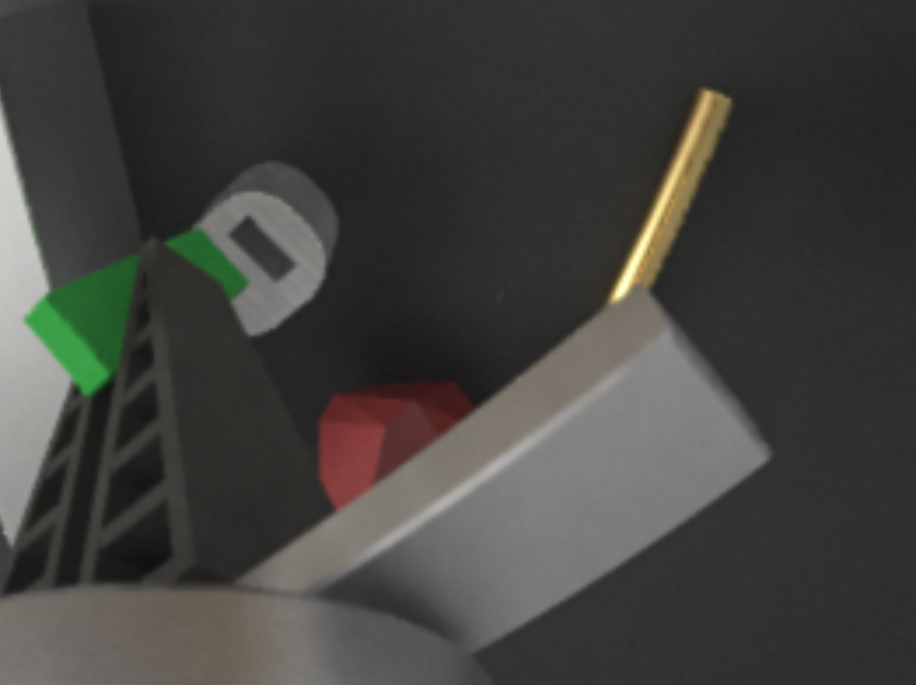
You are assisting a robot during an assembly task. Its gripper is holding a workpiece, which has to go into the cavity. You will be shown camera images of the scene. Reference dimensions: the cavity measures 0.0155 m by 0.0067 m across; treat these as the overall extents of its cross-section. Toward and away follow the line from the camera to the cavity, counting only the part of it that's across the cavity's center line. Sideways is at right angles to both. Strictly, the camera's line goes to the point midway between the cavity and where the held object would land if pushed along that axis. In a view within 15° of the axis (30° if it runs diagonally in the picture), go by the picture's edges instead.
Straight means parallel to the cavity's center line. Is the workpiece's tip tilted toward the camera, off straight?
No.
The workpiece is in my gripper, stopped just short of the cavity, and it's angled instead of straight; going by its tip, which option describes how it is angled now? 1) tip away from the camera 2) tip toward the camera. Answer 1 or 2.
1
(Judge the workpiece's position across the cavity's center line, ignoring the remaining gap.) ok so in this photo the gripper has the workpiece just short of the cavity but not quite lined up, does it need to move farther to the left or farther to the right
farther to the right
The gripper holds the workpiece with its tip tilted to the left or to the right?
The tip is tilted to the right.
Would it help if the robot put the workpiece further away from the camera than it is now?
Yes
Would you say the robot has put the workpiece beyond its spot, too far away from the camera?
No
